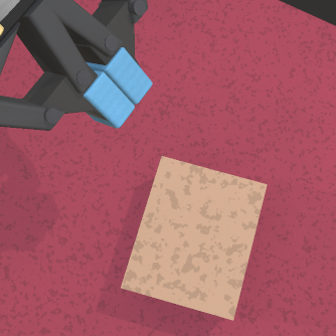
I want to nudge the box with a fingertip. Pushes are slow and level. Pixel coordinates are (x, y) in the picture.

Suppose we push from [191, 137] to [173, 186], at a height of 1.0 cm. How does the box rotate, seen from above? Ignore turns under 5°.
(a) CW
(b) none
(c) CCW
c
